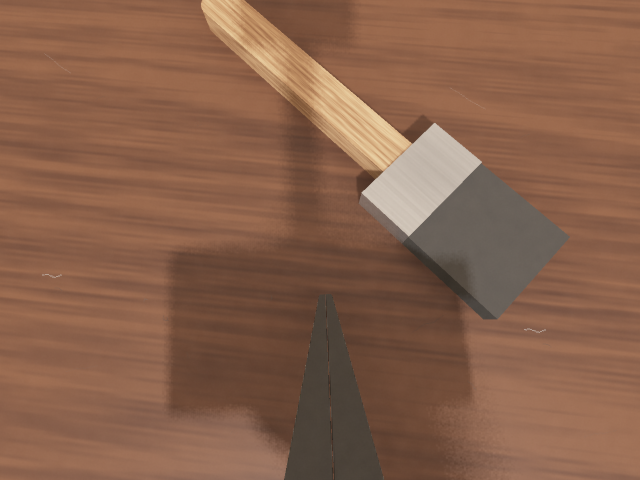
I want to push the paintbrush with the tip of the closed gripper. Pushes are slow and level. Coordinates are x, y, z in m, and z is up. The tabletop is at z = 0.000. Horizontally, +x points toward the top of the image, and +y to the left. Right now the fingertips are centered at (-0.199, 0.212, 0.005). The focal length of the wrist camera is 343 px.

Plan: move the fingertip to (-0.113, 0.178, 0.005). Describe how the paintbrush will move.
It slides along with almost no turn.
